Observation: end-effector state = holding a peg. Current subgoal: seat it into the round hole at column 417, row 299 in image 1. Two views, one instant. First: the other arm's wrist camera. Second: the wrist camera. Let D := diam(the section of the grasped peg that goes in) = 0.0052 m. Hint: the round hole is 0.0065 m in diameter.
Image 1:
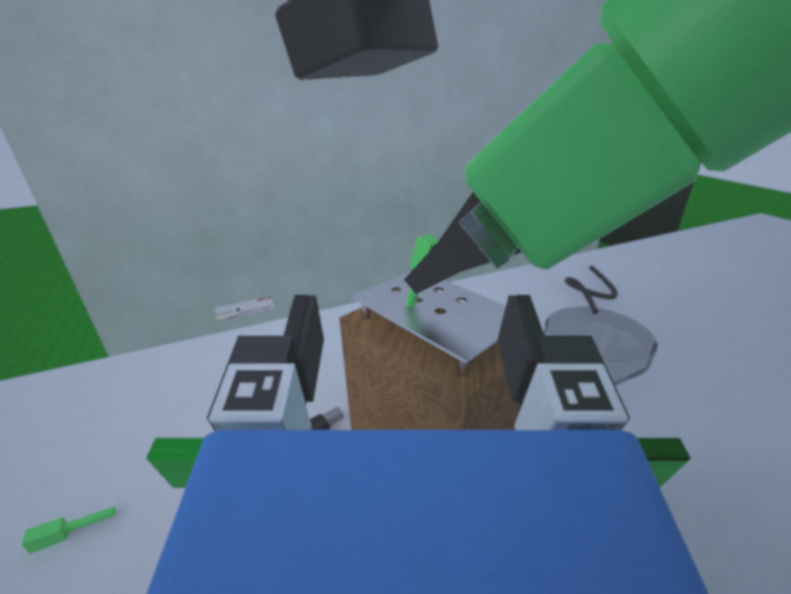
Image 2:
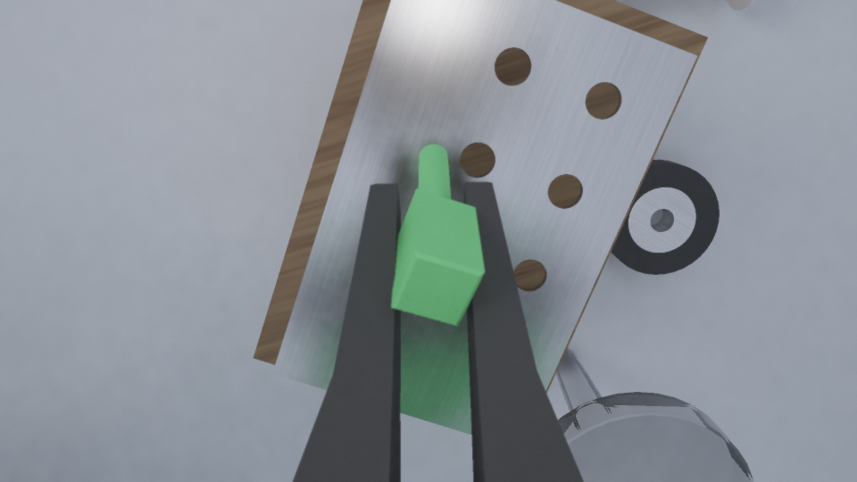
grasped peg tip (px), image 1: [409, 304]
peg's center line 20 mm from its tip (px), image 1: [419, 275]
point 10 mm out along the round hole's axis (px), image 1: [417, 284]
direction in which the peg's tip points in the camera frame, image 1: [-0.22, 0.76, 0.61]
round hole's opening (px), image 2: [477, 160]
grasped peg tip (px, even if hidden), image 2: [433, 156]
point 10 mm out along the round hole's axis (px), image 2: [482, 168]
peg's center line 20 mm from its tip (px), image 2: [434, 209]
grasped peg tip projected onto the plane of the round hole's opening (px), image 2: [433, 155]
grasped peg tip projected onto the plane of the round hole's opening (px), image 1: [409, 306]
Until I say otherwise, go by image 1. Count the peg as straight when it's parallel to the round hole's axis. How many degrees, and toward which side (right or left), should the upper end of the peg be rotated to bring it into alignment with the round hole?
14° to the left
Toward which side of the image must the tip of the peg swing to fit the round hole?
Right
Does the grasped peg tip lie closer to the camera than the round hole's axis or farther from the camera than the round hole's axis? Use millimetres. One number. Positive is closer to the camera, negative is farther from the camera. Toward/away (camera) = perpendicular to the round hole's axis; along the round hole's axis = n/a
6.9
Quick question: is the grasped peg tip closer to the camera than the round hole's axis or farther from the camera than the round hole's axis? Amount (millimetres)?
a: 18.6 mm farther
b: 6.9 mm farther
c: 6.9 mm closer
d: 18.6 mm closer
c
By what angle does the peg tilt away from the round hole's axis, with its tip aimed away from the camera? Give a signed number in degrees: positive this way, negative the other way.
7
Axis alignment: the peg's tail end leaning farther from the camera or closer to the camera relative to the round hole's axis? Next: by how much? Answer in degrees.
7 degrees closer
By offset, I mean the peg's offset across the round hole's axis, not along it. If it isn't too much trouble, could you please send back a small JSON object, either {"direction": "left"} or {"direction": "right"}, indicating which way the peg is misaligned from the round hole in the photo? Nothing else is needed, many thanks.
{"direction": "left"}
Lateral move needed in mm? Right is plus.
4.2 mm
